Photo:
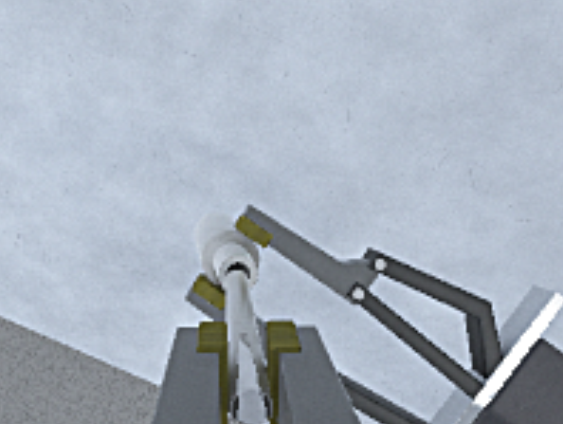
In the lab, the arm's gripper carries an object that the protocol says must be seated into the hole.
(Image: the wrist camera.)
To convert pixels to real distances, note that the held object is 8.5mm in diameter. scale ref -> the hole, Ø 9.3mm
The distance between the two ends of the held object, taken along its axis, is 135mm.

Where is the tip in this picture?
[236, 280]
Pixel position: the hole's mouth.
[238, 274]
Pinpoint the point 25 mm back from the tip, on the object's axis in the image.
[238, 294]
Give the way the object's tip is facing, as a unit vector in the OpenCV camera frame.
[0.01, -0.17, 0.98]
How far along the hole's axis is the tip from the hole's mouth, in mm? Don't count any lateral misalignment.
Can't tell exactly from nearly end-on: probably 0 to 13 mm. A look from the side would help.
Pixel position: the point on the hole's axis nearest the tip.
[240, 278]
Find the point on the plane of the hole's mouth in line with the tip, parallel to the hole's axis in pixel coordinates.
[234, 276]
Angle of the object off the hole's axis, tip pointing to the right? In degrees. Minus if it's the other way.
+4
